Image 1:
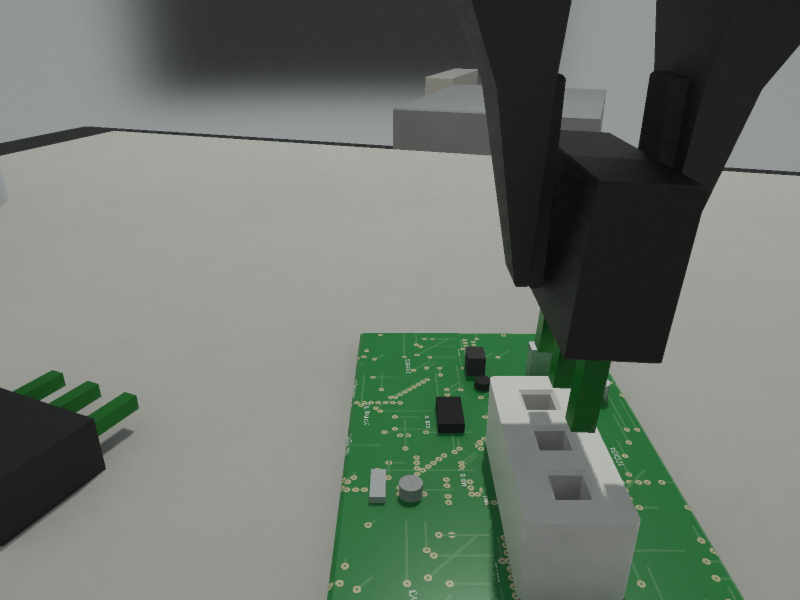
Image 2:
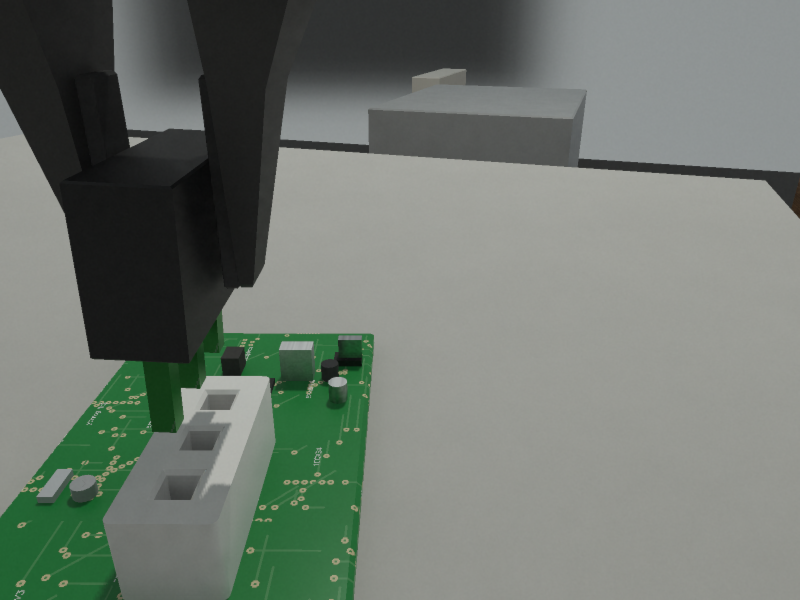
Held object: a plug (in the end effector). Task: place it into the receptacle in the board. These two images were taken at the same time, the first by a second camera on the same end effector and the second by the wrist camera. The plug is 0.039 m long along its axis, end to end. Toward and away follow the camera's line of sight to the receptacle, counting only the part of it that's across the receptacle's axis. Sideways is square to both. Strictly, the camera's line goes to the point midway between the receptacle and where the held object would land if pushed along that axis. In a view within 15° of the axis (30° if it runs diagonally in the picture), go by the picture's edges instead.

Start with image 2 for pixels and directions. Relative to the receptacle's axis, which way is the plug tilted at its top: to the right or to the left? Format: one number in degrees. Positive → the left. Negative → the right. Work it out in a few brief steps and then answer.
Leading end at (192, 382)
30 mm back along its center line: (175, 211)
If it were straight, that would be at (165, 210)
The difference has a component of 10.0 px to the right
At about 7.1 px/mm, that's 10.0 / 7.1 = 1.4 mm
Its top leans asin(1.4 / 30) = 3° that way, so its leading end points to the left
Final answer: -3

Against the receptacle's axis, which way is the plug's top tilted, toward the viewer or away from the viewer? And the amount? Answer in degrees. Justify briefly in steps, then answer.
Leading end at (192, 382)
30 mm back along its center line: (175, 211)
If it were straight, that would be at (165, 210)
The difference has a component of 1.3 px toward the viewer
At about 1.81 px/mm, that's 1.3 / 1.81 = 0.7 mm
Its top leans asin(0.7 / 30) = 1° that way, so its leading end points away from the viewer
Final answer: 1° toward
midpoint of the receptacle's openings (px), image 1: (553, 437)
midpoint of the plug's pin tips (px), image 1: (561, 382)
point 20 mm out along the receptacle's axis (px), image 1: (566, 337)
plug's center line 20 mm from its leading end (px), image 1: (582, 273)
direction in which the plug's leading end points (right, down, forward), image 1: [-0.06, 0.91, 0.42]
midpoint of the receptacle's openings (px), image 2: (199, 437)
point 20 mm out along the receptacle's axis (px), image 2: (183, 337)
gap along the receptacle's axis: 11.2 mm
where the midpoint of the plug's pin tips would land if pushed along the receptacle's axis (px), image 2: (201, 436)
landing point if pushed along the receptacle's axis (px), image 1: (554, 436)
